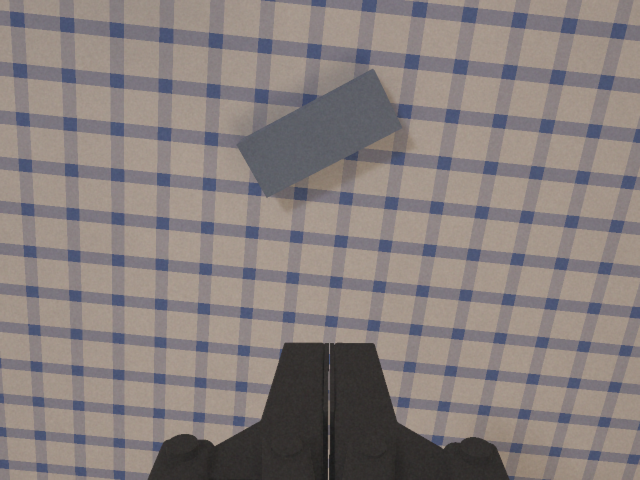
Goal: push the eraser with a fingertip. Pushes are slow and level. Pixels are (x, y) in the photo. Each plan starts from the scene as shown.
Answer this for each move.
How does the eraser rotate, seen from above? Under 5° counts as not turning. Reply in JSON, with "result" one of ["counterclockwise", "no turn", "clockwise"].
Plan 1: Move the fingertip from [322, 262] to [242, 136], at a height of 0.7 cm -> {"result": "clockwise"}
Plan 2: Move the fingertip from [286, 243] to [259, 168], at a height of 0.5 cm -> {"result": "clockwise"}
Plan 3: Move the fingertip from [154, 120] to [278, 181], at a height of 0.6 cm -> {"result": "counterclockwise"}
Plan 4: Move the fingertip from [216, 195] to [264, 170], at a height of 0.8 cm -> {"result": "no turn"}
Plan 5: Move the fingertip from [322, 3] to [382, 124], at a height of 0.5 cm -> {"result": "clockwise"}
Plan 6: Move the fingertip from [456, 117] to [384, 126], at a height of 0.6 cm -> {"result": "no turn"}
